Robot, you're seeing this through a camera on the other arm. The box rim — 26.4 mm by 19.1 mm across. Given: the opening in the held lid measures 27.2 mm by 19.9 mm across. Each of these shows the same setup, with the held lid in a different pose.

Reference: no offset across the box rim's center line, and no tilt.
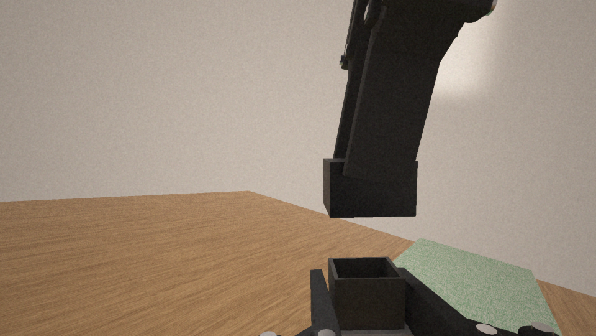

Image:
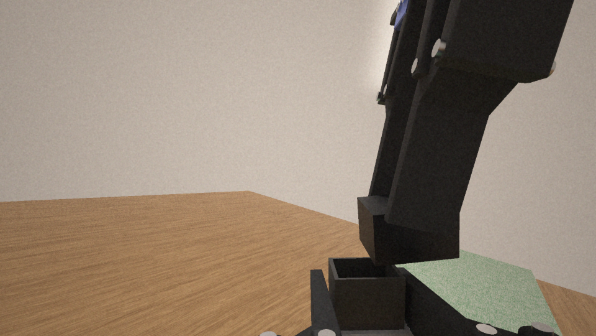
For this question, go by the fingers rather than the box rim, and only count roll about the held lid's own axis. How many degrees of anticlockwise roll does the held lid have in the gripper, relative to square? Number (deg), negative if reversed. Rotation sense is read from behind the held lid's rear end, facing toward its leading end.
4
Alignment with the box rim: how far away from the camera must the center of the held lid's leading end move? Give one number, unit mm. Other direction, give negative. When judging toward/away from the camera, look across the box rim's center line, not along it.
-5.5
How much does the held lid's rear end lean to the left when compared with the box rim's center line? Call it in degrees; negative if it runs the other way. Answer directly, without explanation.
3
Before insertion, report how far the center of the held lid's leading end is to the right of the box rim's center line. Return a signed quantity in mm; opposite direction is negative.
15.4
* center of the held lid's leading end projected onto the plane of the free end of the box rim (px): (403, 266)

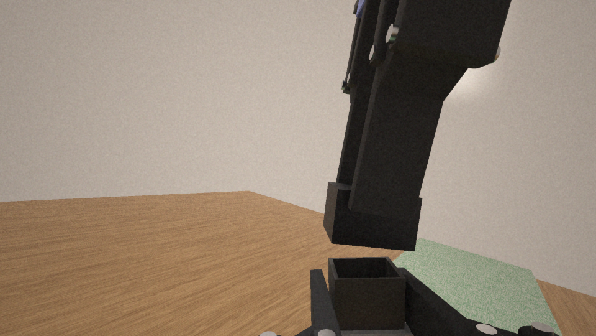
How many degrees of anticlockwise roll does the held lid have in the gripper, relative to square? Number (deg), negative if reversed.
0
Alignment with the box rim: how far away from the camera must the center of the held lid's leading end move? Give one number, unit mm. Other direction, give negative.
-0.2
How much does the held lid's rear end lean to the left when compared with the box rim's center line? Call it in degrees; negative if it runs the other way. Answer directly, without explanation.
-6
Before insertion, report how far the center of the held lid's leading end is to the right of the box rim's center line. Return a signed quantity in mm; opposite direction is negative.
0.0
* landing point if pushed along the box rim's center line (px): (363, 266)

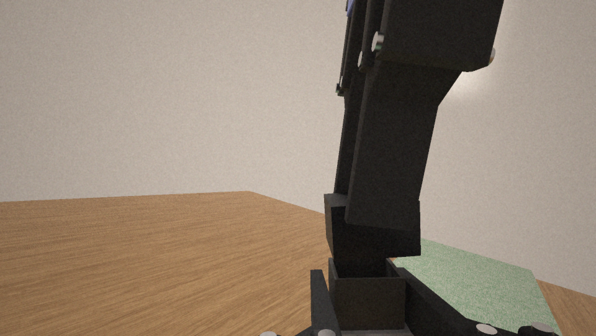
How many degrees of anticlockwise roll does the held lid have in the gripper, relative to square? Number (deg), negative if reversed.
0
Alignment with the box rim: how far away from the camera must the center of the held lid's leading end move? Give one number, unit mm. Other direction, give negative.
2.2
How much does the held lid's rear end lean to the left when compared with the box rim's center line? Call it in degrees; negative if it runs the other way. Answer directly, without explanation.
3
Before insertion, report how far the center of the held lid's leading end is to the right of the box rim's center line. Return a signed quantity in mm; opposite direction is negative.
1.7
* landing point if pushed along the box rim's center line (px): (368, 270)

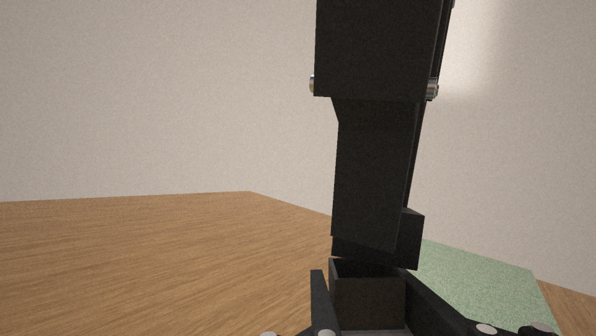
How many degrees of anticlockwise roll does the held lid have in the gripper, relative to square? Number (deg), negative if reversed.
18
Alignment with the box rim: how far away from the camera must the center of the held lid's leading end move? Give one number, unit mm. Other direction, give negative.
-0.6
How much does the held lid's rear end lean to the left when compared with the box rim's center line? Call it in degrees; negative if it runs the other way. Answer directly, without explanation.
-7
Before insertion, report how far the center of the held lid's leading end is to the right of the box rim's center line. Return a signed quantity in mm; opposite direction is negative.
2.1
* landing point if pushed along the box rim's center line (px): (369, 267)

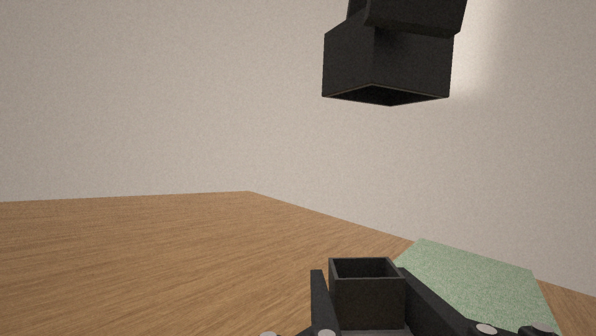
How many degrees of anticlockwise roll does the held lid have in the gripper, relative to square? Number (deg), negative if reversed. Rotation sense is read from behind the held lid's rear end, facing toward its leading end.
26
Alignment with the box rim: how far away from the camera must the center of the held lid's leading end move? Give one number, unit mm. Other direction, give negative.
17.5
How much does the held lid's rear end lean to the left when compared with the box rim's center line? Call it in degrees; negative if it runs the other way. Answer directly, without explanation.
-3
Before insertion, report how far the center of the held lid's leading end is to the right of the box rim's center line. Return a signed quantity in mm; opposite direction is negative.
5.6
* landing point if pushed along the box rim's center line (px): (379, 292)

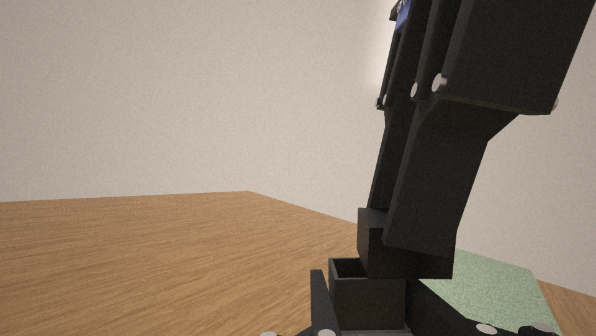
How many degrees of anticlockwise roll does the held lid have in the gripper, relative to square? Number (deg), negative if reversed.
0
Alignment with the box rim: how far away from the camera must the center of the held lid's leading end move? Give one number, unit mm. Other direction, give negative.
-5.4
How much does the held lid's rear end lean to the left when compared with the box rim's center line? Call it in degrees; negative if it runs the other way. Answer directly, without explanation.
-2
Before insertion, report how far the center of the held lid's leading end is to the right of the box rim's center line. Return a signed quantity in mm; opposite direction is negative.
13.6
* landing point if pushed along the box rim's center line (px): (398, 265)
